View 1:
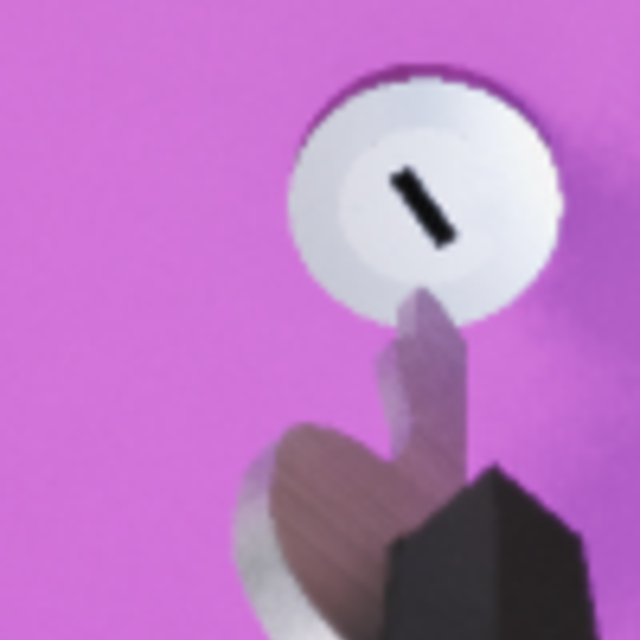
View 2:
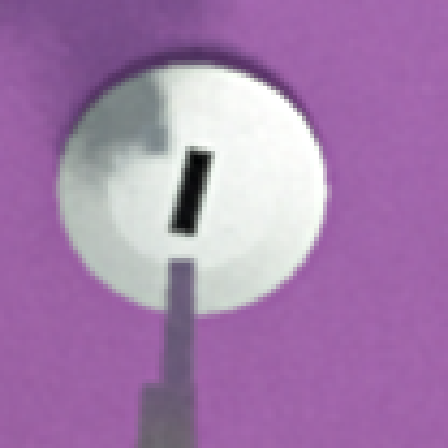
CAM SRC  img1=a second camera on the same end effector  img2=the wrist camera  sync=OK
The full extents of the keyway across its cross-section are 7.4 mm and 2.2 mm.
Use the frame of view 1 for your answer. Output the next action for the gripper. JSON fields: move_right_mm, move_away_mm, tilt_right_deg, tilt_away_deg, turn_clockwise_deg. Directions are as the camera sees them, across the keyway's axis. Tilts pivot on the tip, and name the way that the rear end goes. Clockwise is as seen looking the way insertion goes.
{"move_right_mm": 0.0, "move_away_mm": 0.0, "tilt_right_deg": 1, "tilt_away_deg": 0, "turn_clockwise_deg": 12}
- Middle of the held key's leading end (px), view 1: (422, 301)
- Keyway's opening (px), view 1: (424, 207)
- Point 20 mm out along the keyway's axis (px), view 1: (422, 318)
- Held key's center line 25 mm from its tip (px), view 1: (412, 476)
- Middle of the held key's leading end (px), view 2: (183, 285)
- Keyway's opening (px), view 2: (191, 191)
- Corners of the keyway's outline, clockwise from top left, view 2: (187, 145), (215, 151), (195, 237), (167, 231)
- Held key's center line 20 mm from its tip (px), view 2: (176, 426)
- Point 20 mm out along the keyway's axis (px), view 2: (181, 303)
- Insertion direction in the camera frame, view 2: [0.02, -0.25, 0.97]
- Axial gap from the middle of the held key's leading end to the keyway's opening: 17.1 mm
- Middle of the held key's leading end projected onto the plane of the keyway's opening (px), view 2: (191, 191)
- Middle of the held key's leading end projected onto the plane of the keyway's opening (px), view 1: (423, 207)
